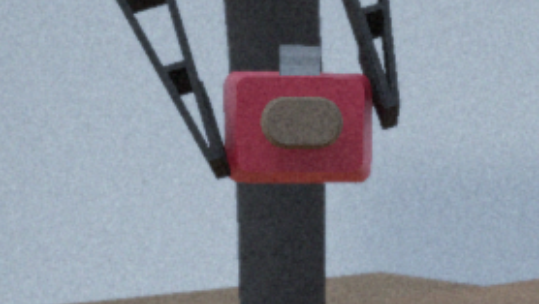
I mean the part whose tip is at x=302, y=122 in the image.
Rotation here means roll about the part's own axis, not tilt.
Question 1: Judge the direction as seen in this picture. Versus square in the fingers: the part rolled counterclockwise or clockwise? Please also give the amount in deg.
Clockwise, 17 deg
